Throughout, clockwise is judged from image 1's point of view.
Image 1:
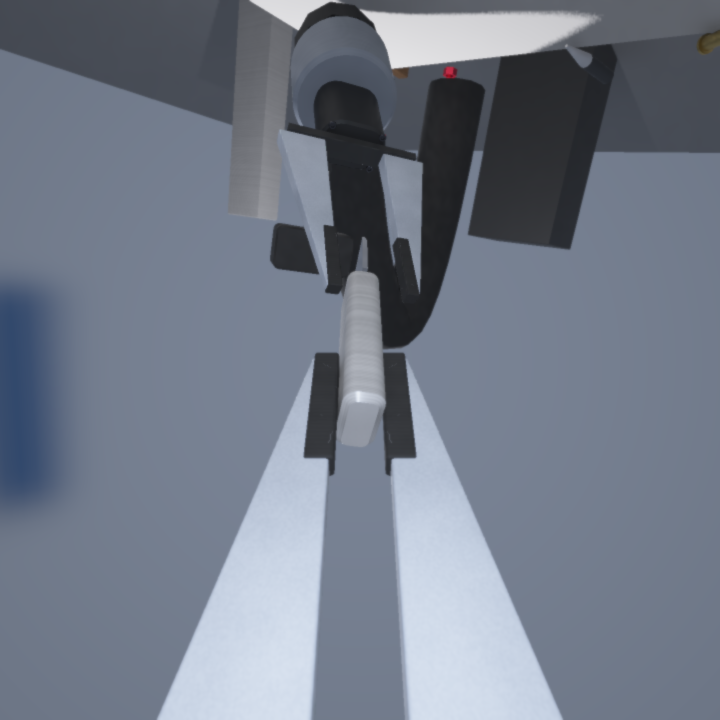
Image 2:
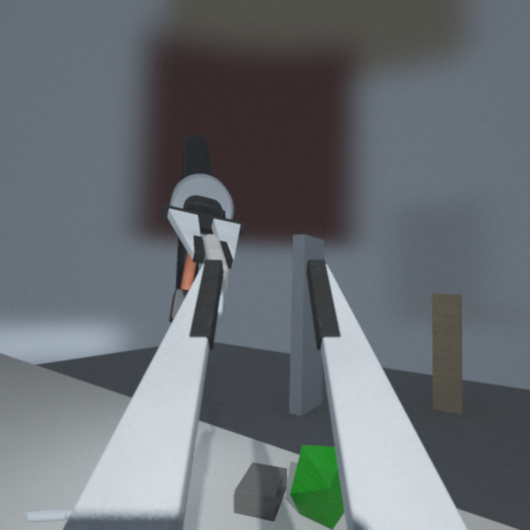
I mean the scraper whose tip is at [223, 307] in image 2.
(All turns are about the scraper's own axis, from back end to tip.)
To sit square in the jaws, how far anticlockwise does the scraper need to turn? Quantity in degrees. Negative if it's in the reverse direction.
11
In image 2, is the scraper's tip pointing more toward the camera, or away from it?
Toward
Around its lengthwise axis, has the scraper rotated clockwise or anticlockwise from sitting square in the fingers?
Clockwise
